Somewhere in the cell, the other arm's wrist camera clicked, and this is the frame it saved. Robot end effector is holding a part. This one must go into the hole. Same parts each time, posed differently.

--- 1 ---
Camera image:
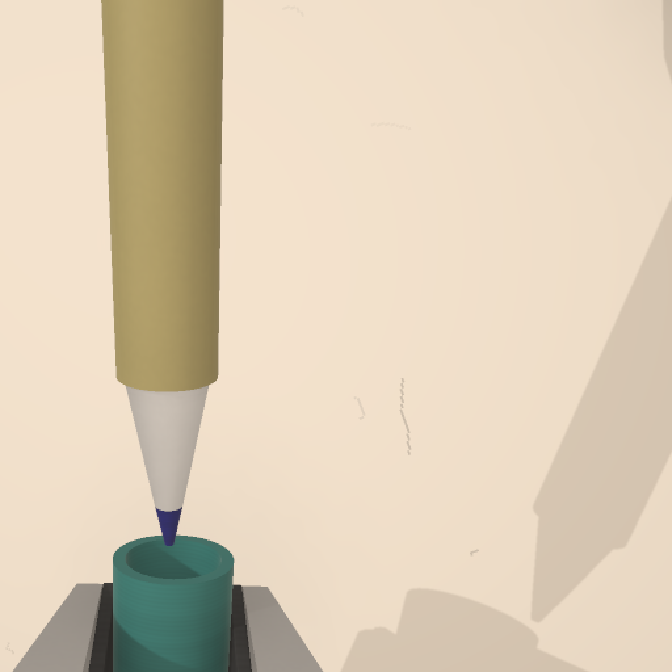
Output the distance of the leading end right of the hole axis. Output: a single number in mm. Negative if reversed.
-0.6
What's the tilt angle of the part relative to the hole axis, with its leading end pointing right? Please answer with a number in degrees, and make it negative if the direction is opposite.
+2
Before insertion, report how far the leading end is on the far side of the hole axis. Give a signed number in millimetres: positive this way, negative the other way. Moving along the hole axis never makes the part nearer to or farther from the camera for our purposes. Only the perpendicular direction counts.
-8.2
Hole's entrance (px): (173, 558)

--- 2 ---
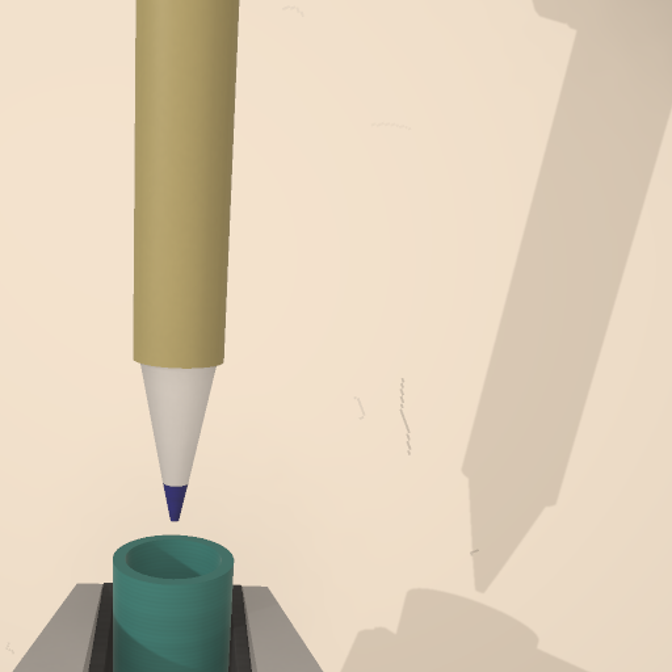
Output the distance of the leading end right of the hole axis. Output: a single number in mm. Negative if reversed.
0.0
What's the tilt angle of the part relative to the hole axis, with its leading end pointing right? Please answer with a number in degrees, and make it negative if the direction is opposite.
0
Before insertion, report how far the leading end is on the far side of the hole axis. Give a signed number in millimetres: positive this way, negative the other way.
0.0
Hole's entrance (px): (173, 558)
